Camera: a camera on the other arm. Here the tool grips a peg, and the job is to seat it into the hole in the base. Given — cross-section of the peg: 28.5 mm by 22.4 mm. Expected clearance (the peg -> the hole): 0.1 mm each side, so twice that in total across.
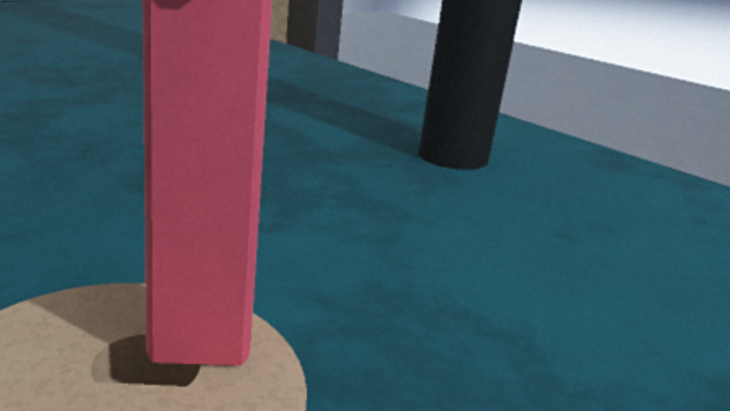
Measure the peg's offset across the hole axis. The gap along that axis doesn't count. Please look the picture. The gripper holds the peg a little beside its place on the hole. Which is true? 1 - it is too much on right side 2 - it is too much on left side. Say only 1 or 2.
1
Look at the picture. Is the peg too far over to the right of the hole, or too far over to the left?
right
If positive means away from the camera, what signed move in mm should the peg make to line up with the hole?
-5.4 mm
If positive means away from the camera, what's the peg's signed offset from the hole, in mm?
+5.4 mm
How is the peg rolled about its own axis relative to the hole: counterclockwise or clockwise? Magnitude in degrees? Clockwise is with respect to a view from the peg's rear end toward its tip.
3° counterclockwise
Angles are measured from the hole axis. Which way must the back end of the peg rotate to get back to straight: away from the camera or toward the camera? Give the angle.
Toward the camera, 4°
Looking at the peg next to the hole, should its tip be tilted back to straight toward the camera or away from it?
Its tip should be tilted back away from the camera.
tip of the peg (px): (198, 347)
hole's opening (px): (146, 364)
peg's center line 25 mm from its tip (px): (200, 265)
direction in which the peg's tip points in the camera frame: [-0.05, 0.90, 0.42]
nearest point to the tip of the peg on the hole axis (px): (146, 361)
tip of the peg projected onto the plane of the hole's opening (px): (198, 350)
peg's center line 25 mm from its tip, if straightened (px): (198, 268)
